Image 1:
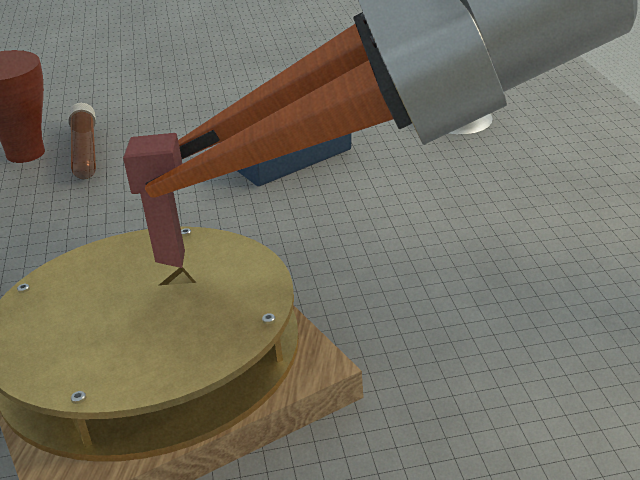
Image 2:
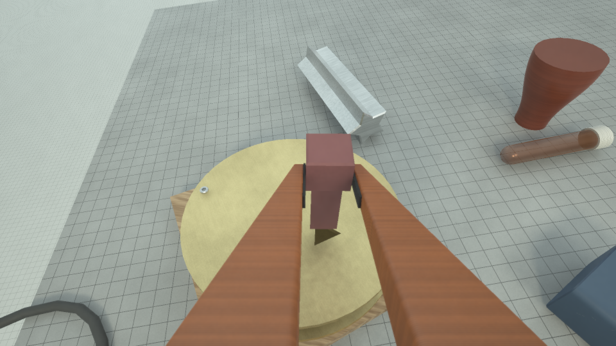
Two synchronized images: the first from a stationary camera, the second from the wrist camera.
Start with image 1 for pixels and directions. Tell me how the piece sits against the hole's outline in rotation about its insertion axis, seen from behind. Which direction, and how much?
Clockwise, 27 degrees
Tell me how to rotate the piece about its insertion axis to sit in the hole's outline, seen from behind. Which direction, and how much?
Counterclockwise, 27 degrees
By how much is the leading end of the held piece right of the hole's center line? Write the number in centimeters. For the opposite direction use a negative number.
0.0
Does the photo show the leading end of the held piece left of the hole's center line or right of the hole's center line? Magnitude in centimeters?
0.0 cm
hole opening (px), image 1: [178, 277]
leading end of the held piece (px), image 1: [174, 261]
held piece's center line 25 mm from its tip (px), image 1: [165, 217]
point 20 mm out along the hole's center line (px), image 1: [171, 244]
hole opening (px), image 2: [323, 232]
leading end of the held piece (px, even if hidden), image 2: [323, 223]
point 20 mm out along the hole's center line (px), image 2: [325, 214]
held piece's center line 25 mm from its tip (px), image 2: [325, 198]
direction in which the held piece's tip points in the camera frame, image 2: [-0.01, 0.68, 0.74]
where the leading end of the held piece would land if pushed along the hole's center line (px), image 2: [322, 232]
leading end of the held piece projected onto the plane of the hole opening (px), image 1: [178, 278]
